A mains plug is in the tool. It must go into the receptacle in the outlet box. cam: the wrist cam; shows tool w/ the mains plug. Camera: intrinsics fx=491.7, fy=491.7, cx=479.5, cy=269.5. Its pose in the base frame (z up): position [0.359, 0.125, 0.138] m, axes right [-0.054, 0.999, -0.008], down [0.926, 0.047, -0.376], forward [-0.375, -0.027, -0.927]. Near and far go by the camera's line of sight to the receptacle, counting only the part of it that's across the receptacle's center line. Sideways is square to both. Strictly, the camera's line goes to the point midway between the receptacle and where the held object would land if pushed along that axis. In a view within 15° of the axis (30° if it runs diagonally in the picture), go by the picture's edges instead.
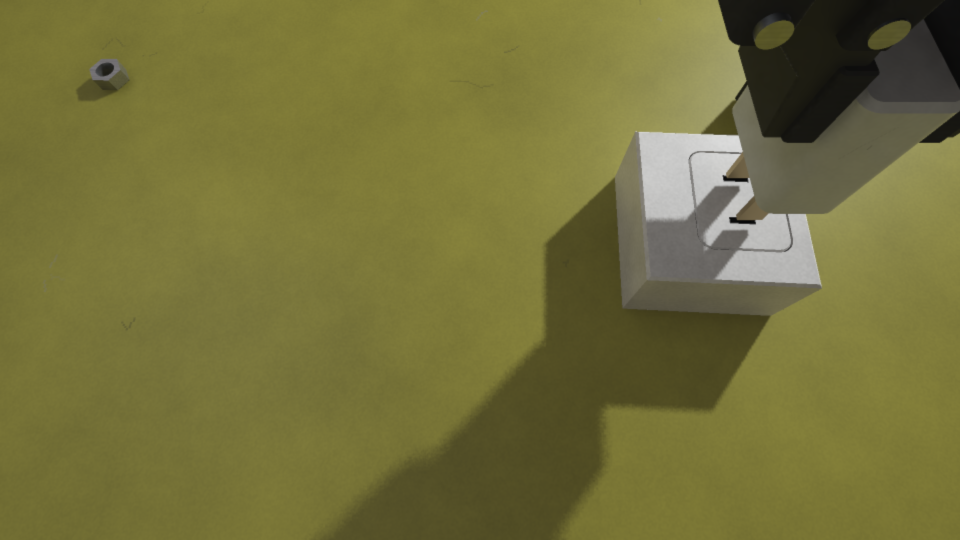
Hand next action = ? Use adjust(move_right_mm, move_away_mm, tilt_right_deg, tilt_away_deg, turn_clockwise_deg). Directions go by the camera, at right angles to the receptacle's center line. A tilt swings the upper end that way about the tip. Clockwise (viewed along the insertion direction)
adjust(-0.3, 0.4, 1, -1, 3)

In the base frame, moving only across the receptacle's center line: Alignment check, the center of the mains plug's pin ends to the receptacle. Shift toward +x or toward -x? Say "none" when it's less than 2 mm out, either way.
none

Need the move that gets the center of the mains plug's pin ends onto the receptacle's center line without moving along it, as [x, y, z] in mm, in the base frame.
[-0.5, 0.1, 0.0]

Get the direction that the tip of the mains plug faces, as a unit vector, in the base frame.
[0.03, -0.01, -1.00]

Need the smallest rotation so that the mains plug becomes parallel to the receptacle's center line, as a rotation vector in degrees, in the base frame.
[0, 2, 0]
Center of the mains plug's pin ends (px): (742, 196)
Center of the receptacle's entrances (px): (738, 199)
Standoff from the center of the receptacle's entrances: 2.1 mm
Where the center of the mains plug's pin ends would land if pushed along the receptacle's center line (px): (738, 200)
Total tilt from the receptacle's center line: 2 degrees
